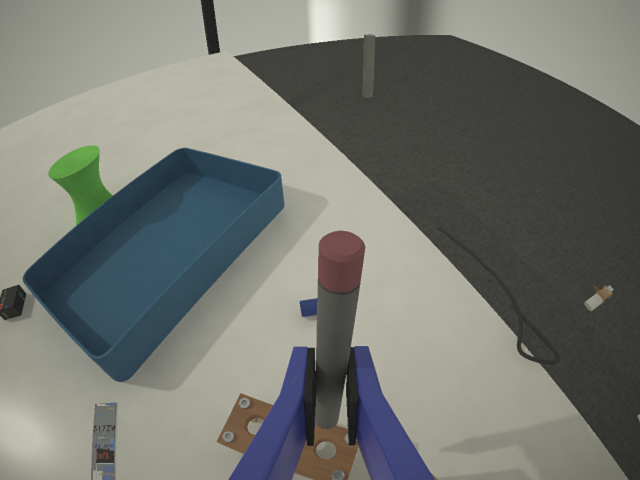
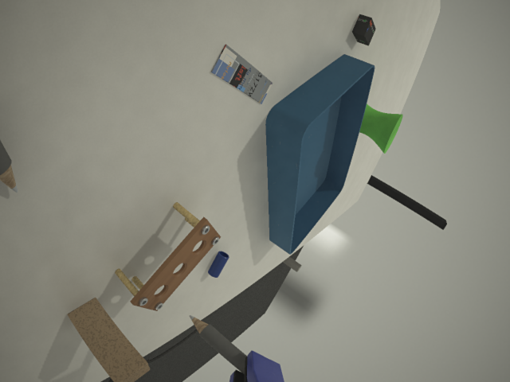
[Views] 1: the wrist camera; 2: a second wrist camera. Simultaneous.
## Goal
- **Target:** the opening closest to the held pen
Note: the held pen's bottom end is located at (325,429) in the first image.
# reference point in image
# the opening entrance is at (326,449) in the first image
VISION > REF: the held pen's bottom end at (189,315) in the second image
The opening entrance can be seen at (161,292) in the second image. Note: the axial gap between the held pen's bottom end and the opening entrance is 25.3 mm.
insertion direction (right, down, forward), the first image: [0.03, 0.72, 0.69]
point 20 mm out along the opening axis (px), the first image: (325,441)
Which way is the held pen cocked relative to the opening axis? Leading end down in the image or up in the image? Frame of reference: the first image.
down
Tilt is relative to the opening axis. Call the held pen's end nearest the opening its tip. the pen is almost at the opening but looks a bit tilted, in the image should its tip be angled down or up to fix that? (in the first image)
its tip should be angled up.
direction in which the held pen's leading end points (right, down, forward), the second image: [-0.76, -0.55, 0.35]
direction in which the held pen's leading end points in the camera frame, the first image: [-0.02, 0.77, 0.64]
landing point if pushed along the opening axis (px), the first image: (326,440)
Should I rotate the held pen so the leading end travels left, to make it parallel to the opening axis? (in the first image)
no
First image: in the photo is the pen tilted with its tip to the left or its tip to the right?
left
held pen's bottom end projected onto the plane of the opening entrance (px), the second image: (165,291)
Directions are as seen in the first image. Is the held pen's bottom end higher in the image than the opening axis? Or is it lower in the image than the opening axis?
higher
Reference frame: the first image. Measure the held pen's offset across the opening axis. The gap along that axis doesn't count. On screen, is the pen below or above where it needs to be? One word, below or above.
above
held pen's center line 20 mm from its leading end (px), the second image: (211,335)
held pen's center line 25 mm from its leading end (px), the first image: (327,409)
